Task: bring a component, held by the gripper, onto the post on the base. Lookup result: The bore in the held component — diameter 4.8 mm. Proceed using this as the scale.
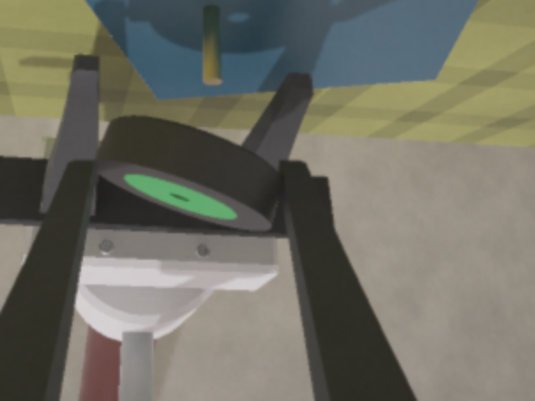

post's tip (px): [212, 81]
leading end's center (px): [194, 153]
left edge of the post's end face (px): [203, 81]
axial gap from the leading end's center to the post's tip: 14.7 mm
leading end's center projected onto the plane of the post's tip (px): [194, 92]
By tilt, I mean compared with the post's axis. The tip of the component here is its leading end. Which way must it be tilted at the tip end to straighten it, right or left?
left
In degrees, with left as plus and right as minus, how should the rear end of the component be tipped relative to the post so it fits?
-19°
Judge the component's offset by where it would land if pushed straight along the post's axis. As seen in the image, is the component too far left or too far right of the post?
Too far left
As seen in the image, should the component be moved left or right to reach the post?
Right
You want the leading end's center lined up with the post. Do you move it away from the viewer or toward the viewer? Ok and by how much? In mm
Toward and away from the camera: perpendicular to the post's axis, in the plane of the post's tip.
toward, 6.5 mm
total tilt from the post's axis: 19°
